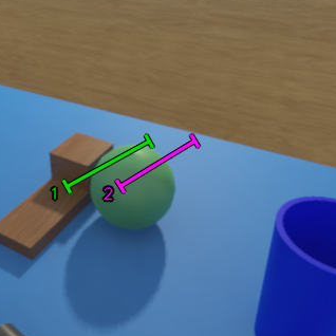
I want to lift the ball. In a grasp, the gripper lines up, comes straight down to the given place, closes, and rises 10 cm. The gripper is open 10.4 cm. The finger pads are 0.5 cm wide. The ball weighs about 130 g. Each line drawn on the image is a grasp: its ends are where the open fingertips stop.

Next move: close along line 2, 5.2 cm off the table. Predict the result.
A finger hits the ball on the way in.
